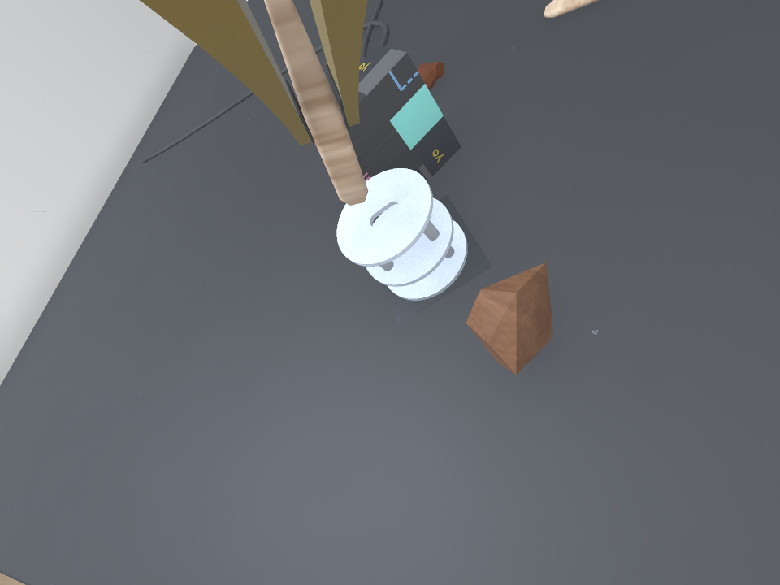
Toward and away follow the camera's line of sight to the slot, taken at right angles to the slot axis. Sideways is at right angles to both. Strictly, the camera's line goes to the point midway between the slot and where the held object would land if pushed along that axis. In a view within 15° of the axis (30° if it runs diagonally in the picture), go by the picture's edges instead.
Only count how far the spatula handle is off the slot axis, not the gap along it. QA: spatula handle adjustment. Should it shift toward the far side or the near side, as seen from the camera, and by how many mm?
Near side, 9.8 mm
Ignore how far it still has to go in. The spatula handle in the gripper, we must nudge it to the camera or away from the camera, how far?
To the camera, 9.8 mm.
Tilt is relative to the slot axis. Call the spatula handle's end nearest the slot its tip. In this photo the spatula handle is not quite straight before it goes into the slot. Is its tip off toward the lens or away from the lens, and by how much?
Away from the lens, 4°
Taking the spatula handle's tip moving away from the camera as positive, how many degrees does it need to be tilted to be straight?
-4°
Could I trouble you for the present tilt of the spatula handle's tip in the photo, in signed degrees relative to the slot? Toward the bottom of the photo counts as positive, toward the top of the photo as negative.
+19°
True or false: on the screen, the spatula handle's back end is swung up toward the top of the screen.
True
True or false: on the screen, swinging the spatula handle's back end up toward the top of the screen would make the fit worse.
True
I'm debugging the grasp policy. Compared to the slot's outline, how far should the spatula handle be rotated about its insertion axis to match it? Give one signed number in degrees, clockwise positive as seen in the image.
-12°
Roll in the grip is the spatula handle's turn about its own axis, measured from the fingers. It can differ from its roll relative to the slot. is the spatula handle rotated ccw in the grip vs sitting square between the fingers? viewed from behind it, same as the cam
no
